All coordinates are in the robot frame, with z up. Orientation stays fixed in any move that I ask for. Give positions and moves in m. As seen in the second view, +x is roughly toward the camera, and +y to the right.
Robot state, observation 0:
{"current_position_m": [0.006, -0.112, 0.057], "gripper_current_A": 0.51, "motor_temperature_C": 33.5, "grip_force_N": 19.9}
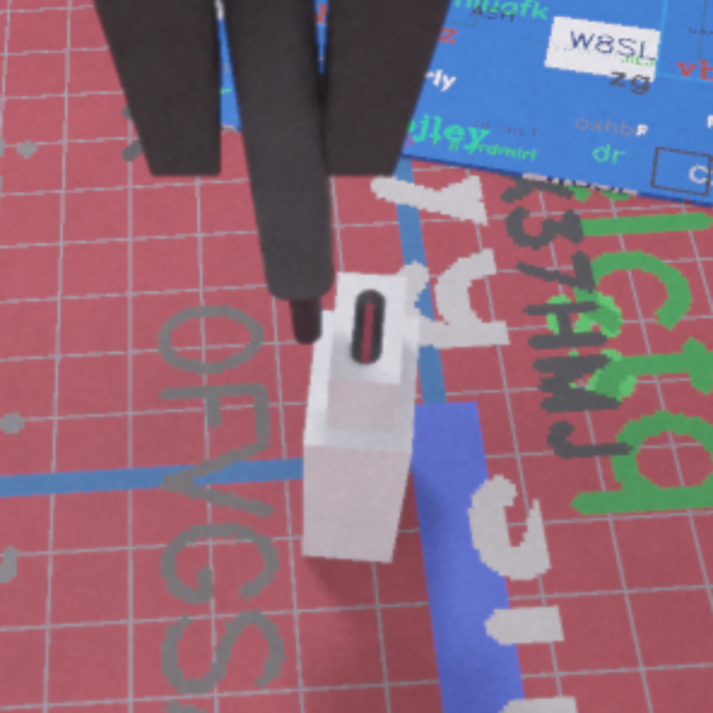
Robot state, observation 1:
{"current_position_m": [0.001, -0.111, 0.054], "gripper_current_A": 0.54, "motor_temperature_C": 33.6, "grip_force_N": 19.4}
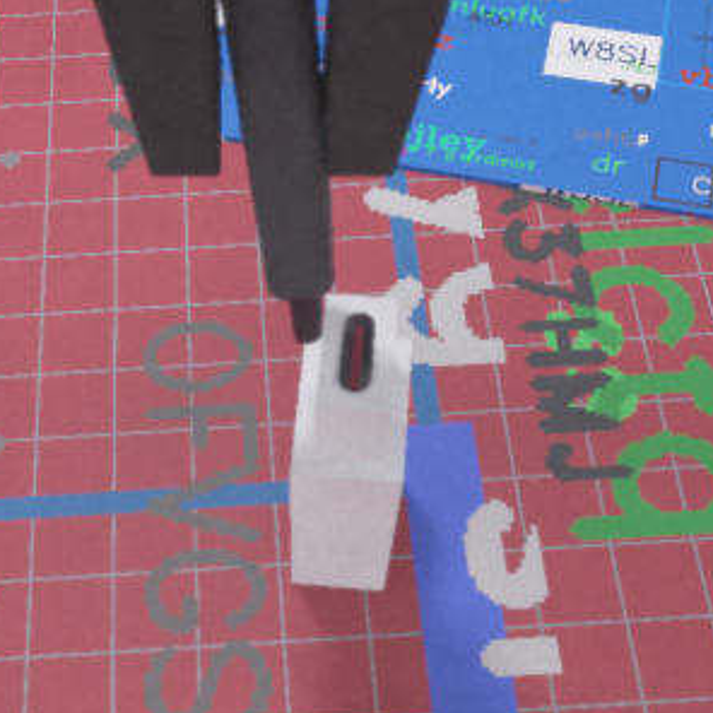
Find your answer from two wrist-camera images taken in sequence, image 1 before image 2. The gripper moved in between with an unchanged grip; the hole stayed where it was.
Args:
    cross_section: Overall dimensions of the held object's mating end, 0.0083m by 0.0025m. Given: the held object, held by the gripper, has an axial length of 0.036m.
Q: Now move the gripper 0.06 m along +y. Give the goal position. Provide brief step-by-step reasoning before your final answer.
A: Now at [0.001, -0.111, 0.054]
Move by [0.000, 0.060, 0.000]
x: 0.001 + 0.000 = 0.001
y: -0.111 + 0.060 = -0.051
z: 0.054 + 0.000 = 0.054
Final answer: [0.001, -0.051, 0.054]
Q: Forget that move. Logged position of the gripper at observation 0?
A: [0.006, -0.112, 0.057]
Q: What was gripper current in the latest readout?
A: 0.54 A
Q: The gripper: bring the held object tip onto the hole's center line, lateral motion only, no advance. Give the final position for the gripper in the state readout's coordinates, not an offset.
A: [0.003, -0.106, 0.054]
